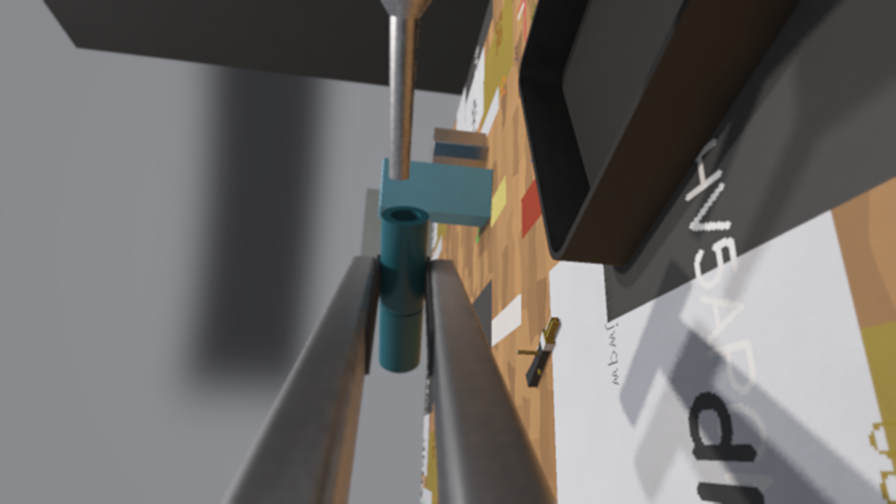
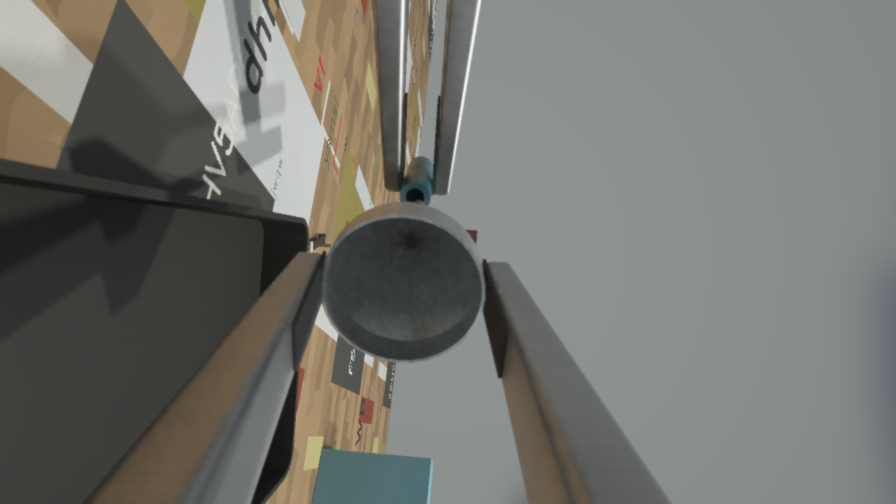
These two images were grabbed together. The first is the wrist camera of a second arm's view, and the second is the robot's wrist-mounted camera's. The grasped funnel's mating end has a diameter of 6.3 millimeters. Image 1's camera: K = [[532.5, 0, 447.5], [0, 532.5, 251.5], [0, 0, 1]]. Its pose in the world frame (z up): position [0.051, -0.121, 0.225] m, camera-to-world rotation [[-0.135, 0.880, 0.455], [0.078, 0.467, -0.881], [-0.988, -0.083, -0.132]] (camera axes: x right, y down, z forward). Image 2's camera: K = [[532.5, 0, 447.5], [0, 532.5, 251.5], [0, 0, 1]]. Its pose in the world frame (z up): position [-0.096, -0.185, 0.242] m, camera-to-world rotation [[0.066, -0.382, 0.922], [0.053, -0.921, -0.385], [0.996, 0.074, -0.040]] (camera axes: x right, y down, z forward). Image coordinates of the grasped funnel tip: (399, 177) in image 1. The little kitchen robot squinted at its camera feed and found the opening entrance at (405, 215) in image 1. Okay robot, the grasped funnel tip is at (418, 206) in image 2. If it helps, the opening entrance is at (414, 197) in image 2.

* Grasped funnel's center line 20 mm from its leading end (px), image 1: (401, 95)
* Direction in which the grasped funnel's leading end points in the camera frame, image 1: [-0.07, 0.88, 0.46]
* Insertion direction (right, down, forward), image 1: [-0.07, 0.88, 0.46]
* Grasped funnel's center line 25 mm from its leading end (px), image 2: (414, 229)
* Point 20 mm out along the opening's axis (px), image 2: (411, 213)
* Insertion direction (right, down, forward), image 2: [0.01, -0.39, 0.92]
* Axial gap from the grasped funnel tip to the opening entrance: 10.2 mm
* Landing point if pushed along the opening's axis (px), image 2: (419, 198)
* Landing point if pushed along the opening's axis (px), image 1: (397, 214)

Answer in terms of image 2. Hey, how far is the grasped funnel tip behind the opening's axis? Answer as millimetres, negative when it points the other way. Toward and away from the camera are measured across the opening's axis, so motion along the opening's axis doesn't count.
0.1

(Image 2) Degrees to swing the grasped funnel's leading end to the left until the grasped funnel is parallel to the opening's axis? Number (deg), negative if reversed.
0
